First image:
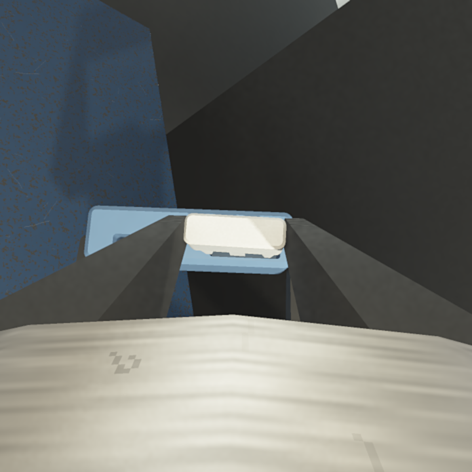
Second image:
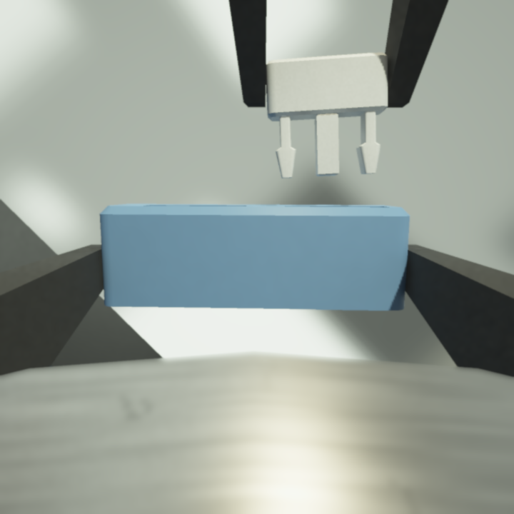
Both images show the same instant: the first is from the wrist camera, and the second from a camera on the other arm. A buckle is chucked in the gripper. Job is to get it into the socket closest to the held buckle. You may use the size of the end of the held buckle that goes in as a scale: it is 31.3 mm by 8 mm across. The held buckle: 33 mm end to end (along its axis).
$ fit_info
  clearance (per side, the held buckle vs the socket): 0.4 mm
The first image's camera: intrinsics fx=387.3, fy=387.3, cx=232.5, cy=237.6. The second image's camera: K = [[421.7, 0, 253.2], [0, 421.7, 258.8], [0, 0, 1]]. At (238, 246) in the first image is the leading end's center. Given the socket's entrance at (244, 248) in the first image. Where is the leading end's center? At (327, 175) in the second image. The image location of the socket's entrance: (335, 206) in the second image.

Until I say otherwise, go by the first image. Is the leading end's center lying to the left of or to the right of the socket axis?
Left
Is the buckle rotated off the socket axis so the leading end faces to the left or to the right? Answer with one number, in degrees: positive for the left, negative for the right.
-3
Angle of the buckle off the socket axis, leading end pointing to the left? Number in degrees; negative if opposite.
-3
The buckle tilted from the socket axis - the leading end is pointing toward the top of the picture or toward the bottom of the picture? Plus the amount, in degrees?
0 deg
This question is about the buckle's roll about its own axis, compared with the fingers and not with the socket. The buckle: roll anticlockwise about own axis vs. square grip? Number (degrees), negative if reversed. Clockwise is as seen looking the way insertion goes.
-2
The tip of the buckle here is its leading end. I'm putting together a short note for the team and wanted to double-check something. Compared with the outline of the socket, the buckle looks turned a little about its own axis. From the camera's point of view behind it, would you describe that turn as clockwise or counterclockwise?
Clockwise
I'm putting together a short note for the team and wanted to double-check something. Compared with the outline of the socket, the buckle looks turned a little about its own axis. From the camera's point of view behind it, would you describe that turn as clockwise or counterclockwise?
Clockwise
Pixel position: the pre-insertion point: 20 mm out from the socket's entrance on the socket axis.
(246, 240)
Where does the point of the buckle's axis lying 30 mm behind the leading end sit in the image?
(234, 232)
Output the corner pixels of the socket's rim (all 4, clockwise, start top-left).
(210, 237), (280, 240), (280, 259), (209, 256)
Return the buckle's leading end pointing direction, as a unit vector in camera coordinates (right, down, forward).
[0.06, 0.19, 0.98]
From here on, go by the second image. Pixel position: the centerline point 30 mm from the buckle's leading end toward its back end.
(325, 73)
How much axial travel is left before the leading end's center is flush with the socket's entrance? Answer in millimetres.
9.5 mm
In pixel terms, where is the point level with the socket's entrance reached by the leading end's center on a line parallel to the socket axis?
(326, 206)
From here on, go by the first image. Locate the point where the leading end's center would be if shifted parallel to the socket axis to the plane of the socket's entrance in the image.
(238, 250)
